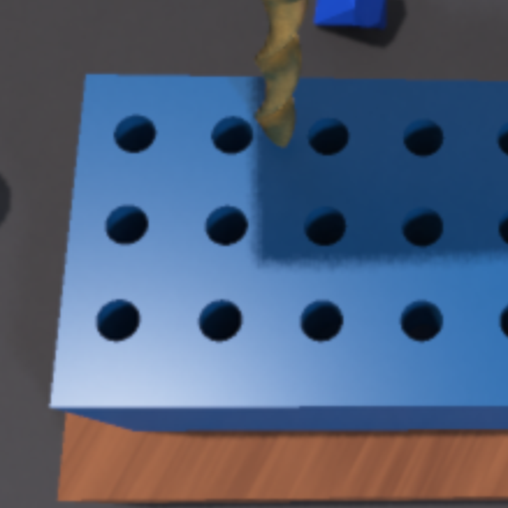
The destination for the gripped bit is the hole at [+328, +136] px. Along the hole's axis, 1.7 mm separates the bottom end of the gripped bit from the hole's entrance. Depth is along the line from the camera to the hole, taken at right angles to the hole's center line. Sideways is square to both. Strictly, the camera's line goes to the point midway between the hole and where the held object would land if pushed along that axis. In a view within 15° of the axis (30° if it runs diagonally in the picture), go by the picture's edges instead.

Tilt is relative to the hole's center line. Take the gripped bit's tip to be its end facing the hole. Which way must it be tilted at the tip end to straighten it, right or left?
right
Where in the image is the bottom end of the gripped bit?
[273, 131]
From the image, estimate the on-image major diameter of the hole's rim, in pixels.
41 px
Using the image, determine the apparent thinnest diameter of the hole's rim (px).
37 px
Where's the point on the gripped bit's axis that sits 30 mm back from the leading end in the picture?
[279, 34]
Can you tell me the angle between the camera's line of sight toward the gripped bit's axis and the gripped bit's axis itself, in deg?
27 degrees
